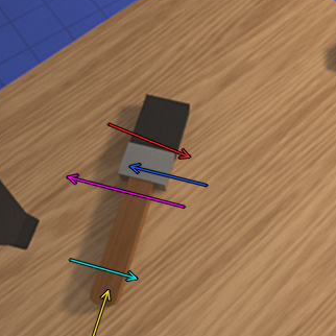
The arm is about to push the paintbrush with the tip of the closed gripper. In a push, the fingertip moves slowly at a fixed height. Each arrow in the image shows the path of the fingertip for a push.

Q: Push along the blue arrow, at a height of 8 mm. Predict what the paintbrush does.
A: It slides, and turns counterclockwise by about 15° (seen from above).

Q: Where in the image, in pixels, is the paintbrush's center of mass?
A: [143, 181]

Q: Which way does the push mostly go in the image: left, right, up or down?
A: left

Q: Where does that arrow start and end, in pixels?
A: From [206, 185] to [130, 166]
